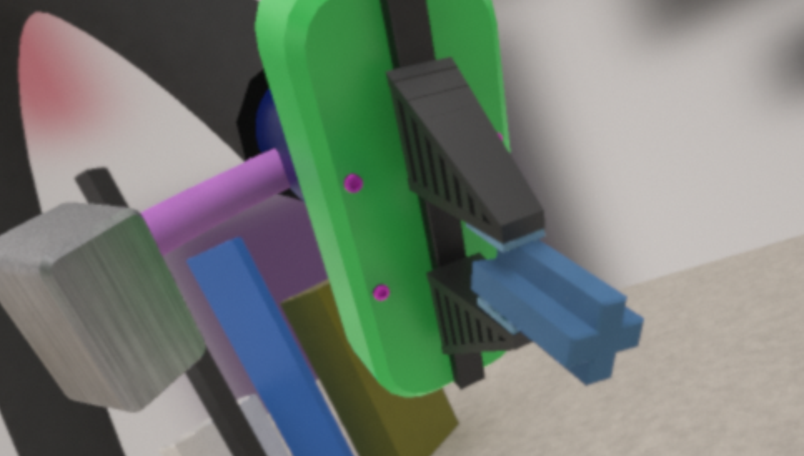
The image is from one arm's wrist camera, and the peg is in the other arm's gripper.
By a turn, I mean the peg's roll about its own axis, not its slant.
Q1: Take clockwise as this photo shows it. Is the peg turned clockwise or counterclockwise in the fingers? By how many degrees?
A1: 12.6° clockwise
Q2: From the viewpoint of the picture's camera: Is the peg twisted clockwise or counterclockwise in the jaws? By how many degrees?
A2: 12.6° clockwise
